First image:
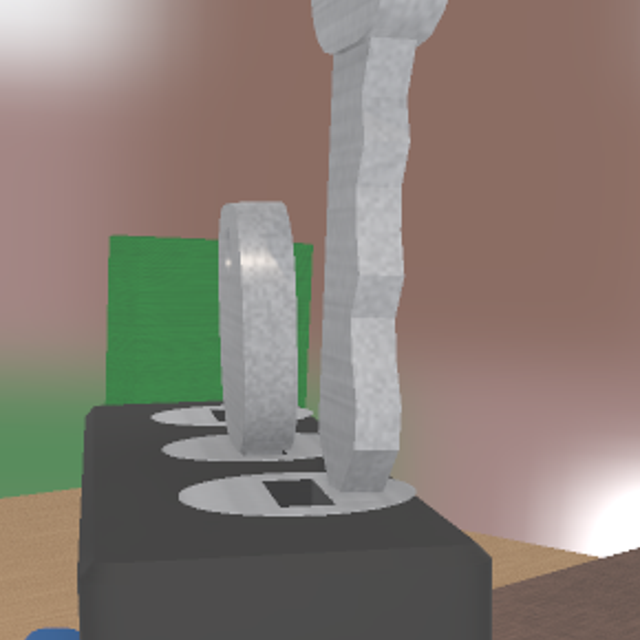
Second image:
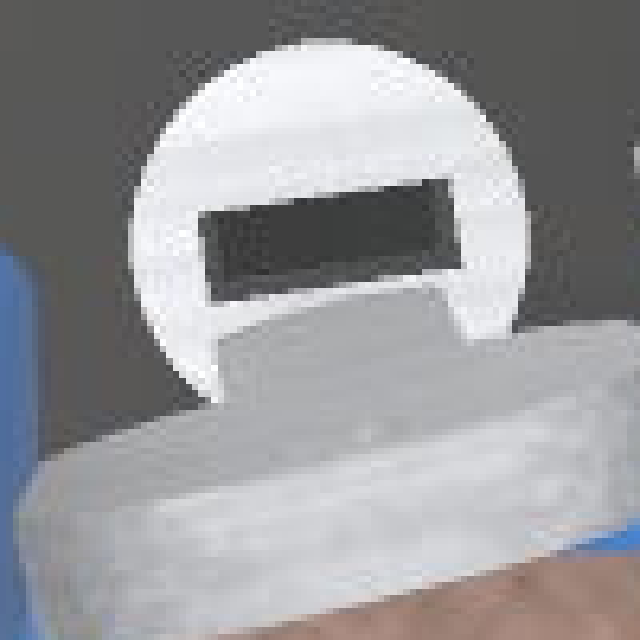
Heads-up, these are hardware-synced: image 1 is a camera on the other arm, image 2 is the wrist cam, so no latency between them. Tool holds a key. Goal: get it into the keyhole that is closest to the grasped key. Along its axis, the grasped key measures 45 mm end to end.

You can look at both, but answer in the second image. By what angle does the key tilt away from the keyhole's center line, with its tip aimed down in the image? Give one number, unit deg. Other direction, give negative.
-3

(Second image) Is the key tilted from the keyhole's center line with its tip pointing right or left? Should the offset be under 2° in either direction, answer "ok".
ok

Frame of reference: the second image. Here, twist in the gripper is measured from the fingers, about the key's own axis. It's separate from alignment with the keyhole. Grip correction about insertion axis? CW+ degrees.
+14°

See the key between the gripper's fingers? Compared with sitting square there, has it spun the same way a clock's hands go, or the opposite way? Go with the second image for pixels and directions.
It has spun the opposite way to a clock's hands, by 14°.

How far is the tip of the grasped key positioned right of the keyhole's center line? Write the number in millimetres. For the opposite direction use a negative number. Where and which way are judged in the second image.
-0.1

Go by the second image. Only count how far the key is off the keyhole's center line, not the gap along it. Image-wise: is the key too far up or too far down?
Too far down

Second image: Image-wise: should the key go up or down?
Up

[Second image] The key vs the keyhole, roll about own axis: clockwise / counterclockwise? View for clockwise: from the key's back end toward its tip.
counterclockwise

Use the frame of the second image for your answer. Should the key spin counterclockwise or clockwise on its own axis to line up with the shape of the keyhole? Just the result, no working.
clockwise
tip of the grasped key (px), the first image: [355, 487]
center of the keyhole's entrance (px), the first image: [296, 492]
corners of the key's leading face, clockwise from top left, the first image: [328, 484], [370, 484], [383, 491], [340, 491]
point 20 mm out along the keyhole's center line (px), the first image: [289, 169]
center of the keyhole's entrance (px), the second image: [329, 240]
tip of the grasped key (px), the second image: [328, 340]
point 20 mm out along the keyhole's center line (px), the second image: [334, 255]
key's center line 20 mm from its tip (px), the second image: [337, 407]
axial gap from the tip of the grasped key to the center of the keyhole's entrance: 0.2 mm
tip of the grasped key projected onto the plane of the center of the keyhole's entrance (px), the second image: [328, 340]
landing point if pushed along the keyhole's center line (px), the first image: [355, 491]
